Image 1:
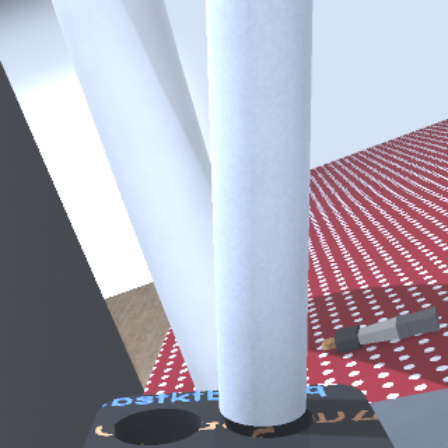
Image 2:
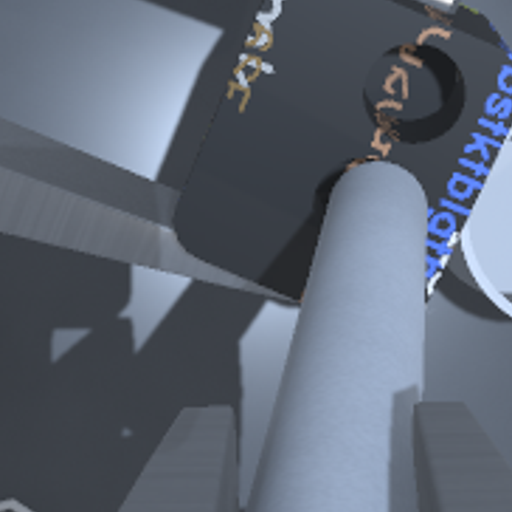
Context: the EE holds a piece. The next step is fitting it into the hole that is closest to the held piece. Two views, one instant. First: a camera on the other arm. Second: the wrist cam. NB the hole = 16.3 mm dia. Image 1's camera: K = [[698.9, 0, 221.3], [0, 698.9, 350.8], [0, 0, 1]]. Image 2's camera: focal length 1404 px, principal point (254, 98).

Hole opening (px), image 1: (269, 418)
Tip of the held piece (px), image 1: (262, 406)
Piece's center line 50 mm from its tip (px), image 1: (260, 119)
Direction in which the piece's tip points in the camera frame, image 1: [0.03, 0.93, 0.36]
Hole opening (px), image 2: (362, 206)
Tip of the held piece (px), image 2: (378, 209)
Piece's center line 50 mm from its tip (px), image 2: (361, 321)
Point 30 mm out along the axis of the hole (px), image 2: (366, 265)
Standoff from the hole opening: 1.6 mm
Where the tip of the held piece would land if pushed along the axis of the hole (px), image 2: (377, 206)
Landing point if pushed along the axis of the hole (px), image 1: (262, 414)

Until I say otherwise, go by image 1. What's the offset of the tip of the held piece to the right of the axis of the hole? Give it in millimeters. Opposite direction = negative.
-1.1

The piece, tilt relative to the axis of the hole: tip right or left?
Left

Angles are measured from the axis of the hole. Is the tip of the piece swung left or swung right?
It's swung left.

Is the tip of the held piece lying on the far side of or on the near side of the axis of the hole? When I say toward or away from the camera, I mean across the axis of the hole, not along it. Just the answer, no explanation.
Far side

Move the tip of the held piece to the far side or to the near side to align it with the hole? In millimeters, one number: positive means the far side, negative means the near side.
-2.2

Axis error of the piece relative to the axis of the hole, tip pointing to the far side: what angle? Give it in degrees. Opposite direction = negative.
3

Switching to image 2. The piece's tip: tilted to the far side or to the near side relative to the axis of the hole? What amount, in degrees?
0°

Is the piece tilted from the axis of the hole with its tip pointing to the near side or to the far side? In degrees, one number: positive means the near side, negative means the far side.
0
